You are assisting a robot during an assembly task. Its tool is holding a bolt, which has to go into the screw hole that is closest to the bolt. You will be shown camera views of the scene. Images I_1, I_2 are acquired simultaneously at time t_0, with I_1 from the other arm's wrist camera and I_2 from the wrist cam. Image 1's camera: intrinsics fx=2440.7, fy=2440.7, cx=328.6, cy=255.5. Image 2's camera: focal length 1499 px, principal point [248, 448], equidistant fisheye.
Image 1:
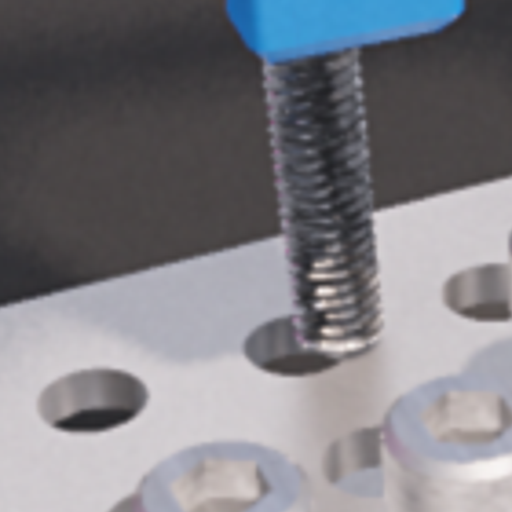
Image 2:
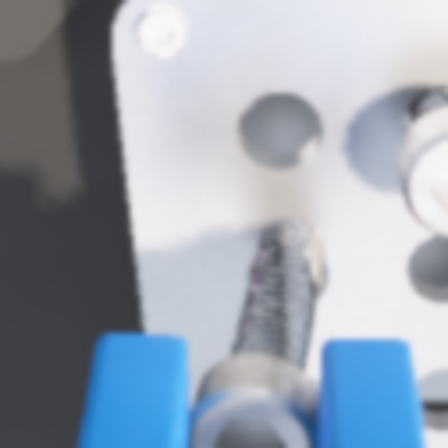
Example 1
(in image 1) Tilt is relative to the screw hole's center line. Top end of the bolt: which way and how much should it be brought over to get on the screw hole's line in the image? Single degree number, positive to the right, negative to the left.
2°
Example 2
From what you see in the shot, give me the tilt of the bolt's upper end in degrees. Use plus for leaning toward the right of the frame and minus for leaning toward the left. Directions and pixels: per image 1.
-2°
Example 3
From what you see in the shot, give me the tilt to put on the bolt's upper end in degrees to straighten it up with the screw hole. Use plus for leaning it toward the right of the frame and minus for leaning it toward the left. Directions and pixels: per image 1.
2°
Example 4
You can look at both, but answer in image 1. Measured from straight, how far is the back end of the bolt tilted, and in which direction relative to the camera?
6°, away from the camera
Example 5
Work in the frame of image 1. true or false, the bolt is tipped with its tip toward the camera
true
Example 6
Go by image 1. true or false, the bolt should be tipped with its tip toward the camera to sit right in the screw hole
false
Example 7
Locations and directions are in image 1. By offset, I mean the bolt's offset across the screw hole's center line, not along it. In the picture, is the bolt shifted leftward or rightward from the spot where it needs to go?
It's shifted rightward.
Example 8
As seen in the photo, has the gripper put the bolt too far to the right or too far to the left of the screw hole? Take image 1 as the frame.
It has put it too far to the right.
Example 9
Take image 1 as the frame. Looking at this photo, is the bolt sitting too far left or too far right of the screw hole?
It's sitting too far right.
